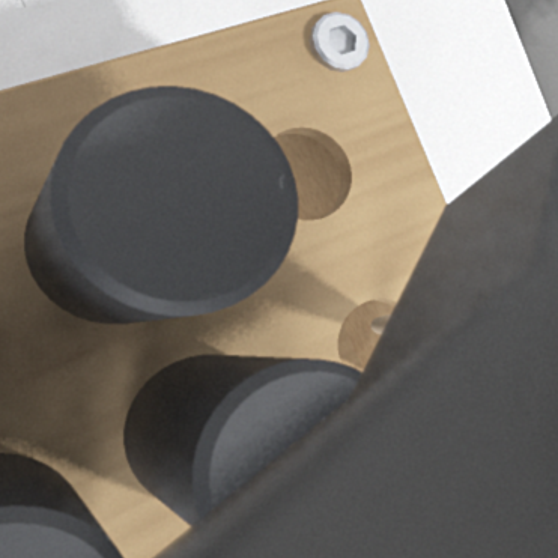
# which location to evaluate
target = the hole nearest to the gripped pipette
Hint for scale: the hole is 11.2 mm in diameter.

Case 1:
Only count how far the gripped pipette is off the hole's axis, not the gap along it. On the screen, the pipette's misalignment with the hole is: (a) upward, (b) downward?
(a) upward
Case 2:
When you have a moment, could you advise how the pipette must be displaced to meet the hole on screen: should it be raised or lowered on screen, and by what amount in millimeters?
Lowered, 2.3 mm
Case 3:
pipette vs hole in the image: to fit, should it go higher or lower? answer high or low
low
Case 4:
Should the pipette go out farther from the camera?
Yes
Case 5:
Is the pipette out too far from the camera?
No
